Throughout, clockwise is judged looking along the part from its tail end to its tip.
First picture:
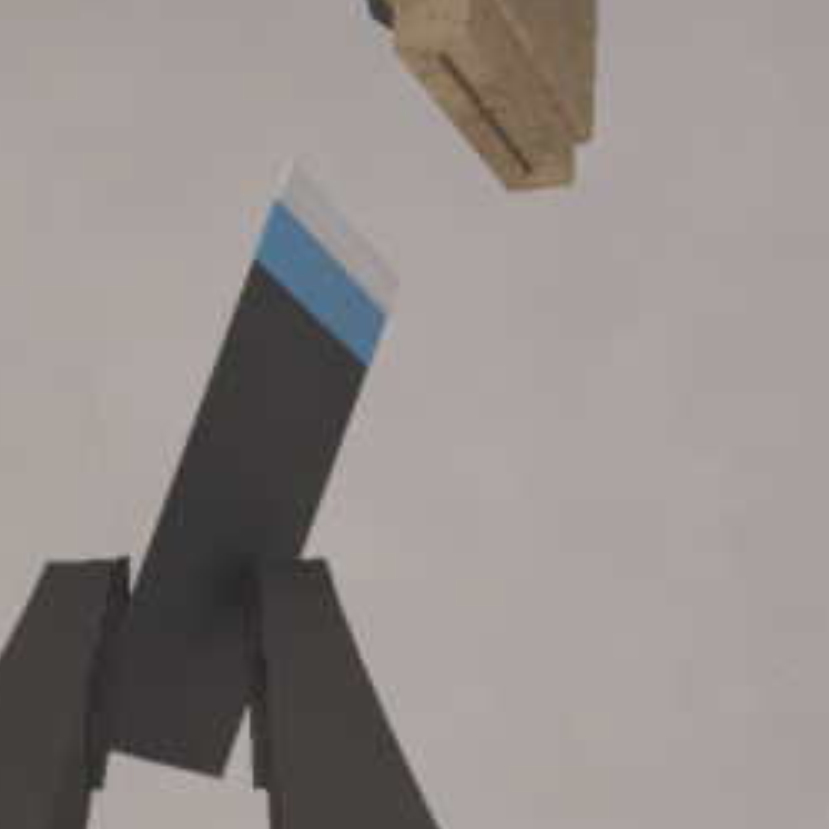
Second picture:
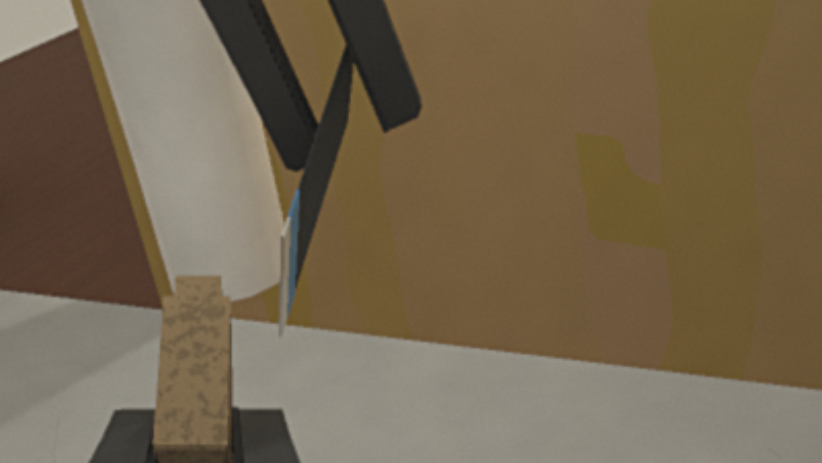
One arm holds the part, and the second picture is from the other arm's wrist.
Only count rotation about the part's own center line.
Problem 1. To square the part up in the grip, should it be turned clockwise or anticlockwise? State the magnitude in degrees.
28 degrees clockwise

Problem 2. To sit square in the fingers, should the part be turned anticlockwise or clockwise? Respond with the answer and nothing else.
Clockwise
